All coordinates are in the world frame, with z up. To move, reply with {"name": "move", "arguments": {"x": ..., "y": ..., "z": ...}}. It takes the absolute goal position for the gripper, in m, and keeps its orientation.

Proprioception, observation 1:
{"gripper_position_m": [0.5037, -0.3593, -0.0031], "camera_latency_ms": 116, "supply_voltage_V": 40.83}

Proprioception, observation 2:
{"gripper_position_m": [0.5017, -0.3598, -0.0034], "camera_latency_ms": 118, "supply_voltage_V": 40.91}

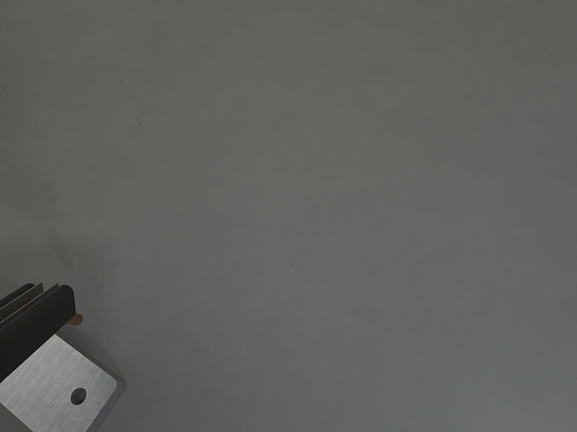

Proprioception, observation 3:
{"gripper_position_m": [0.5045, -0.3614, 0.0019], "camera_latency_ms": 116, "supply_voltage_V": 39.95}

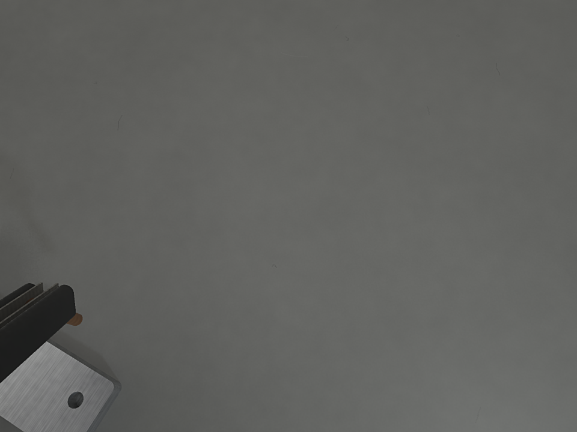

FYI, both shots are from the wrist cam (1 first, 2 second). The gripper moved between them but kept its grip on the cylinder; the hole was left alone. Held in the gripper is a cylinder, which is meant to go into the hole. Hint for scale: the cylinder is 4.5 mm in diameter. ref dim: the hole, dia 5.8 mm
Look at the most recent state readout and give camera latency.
116 ms

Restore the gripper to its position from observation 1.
{"name": "move", "arguments": {"x": 0.5037, "y": -0.3593, "z": -0.0031}}

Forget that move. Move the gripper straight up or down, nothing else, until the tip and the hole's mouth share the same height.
{"name": "move", "arguments": {"x": 0.5045, "y": -0.3614, "z": -0.0144}}

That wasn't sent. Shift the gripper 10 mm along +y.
{"name": "move", "arguments": {"x": 0.5045, "y": -0.3514, "z": 0.0019}}
